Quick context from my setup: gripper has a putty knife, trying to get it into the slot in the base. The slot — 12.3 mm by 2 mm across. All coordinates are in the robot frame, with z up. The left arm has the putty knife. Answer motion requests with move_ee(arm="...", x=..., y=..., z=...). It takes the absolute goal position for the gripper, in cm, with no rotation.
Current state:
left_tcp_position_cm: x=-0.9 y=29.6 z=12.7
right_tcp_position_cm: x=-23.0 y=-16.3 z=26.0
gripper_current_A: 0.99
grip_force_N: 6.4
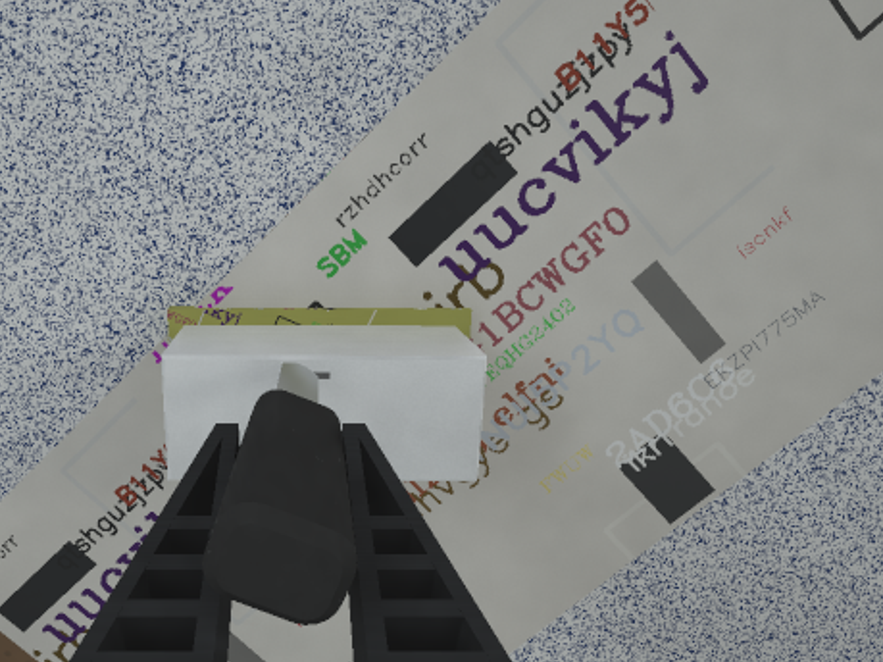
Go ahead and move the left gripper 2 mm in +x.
move_ee(arm="left", x=-0.7, y=29.6, z=12.7)
